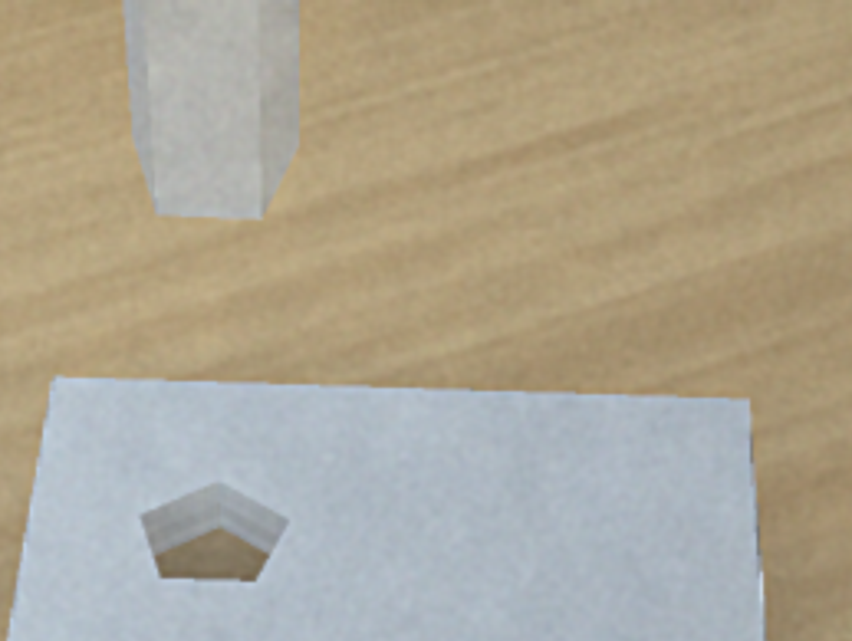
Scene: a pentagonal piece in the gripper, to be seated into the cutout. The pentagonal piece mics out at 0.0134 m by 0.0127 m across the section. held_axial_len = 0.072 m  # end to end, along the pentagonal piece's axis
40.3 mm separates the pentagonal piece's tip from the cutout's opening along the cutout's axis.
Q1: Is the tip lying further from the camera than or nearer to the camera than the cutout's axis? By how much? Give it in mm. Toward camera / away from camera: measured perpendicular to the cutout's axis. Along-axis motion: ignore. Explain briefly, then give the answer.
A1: Tip at [214, 165], cutout at [212, 534]
Gap along the axis ≈ 40.3 mm
Pushed straight in, it lands at [225, 535]
Its miss has a component of 0.8 px nearer to the camera
Scale that way ≈ 7.62 px/mm
Offset = 0.8 / 7.62 = 0.1 mm
Answer: nearer, 0.1 mm
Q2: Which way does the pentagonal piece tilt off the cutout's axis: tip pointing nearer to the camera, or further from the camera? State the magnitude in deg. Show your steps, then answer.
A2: Tip at [214, 165]
10 mm back along its center line: [211, 77]
If it were straight, that would be at [210, 58]
The difference has a component of 16.6 px nearer to the camera
At about 7.53 px/mm, that's 16.6 / 7.53 = 2.2 mm
Its tail end leans asin(2.2 / 10) = 13° that way, so its tip points further from the camera
Answer: further, 13 degrees
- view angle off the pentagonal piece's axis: 41 degrees
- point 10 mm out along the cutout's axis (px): [209, 451]
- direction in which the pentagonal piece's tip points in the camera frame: [0.01, 0.49, 0.87]
